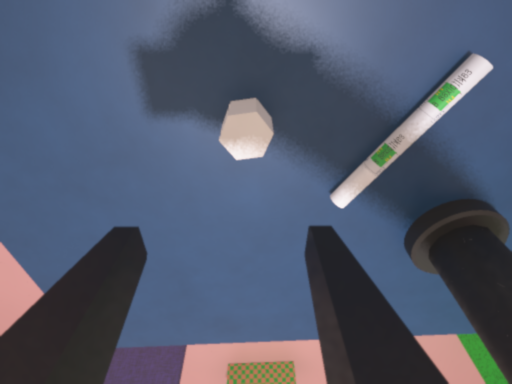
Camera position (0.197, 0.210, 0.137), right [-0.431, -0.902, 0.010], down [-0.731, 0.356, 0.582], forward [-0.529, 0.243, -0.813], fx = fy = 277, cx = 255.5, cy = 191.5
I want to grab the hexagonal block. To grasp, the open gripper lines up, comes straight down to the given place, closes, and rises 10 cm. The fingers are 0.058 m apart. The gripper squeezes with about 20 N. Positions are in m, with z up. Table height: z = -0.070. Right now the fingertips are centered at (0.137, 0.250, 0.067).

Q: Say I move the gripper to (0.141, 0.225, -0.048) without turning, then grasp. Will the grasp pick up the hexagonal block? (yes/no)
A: no

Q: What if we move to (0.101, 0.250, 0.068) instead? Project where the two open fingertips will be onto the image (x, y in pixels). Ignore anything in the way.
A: (197, 297) and (335, 296)

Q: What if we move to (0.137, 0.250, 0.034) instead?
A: (166, 187) and (295, 187)

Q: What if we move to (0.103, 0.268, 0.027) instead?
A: (180, 238) and (285, 237)
